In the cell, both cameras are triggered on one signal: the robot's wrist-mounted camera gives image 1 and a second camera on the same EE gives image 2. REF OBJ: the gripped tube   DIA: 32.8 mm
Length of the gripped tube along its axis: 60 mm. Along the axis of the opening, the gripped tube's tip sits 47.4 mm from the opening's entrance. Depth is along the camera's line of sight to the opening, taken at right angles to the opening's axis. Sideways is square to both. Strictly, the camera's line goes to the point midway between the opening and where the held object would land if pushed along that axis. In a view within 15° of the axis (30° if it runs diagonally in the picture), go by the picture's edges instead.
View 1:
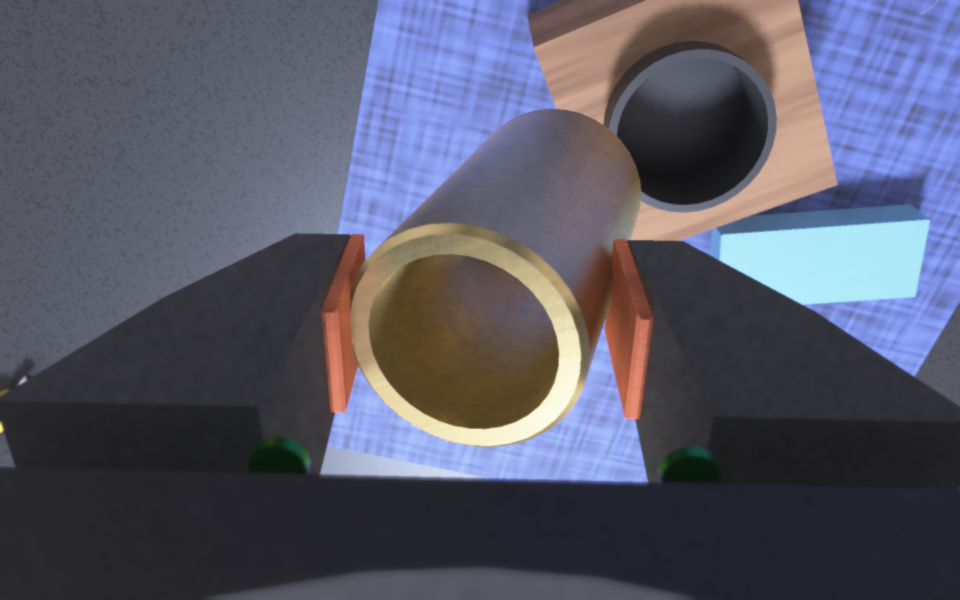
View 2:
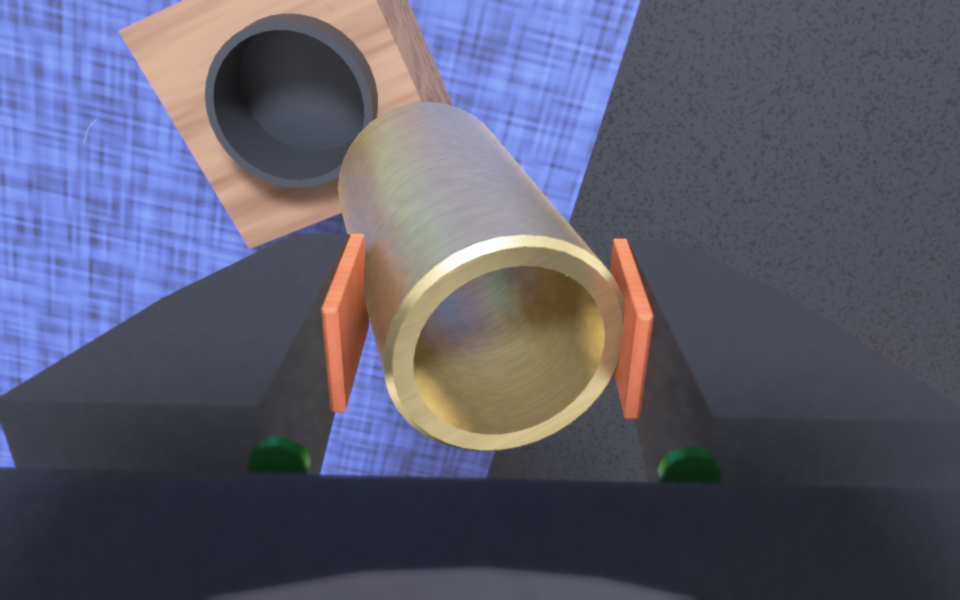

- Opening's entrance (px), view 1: (691, 134)
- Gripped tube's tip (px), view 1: (554, 194)
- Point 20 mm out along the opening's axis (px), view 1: (710, 161)
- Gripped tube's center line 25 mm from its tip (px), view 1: (524, 243)
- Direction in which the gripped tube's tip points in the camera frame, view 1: [0.28, -0.44, 0.85]
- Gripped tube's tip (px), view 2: (424, 187)
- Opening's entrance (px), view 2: (289, 108)
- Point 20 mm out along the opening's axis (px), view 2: (268, 132)
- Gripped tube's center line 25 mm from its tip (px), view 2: (452, 242)
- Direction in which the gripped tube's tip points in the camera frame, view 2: [-0.24, -0.48, 0.84]
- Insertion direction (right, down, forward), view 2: [0.02, -0.48, 0.88]
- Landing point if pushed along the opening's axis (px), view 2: (439, 118)
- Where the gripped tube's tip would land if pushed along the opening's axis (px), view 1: (541, 124)
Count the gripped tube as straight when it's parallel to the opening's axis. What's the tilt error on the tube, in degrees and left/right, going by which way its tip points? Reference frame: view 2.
14° left
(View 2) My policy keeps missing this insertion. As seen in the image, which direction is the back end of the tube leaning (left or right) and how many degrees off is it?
Right, 14 degrees
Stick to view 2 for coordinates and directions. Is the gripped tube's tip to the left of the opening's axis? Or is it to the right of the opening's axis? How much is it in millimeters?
32.7 mm right
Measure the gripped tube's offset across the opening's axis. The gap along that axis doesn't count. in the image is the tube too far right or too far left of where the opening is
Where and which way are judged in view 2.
too far right
